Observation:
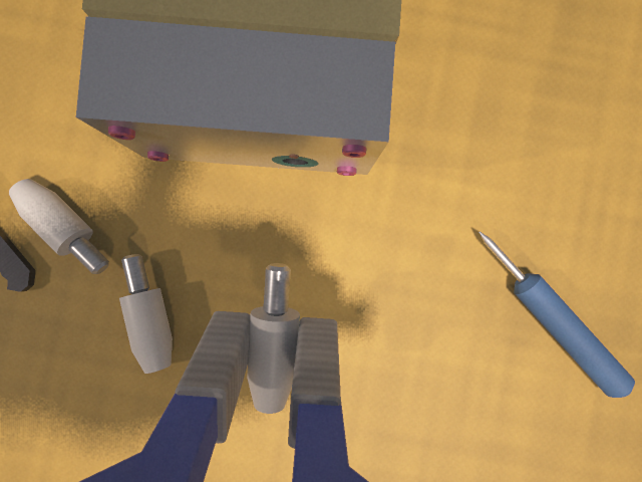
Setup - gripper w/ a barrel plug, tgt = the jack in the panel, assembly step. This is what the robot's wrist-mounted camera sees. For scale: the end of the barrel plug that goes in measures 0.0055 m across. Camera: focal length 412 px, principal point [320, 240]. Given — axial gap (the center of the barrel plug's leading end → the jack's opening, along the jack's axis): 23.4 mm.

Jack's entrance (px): [295, 161]
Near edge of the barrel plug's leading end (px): [278, 266]
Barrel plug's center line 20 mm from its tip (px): [272, 351]
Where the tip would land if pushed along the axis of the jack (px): [286, 159]
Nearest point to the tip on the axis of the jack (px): [287, 265]

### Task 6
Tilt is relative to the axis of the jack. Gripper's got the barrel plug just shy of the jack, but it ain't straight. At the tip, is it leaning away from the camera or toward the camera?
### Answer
Toward

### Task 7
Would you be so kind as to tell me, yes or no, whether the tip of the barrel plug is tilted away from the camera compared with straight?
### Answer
No

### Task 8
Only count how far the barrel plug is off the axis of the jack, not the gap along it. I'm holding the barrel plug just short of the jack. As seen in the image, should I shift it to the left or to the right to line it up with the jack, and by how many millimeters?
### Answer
To the right, 1.9 mm
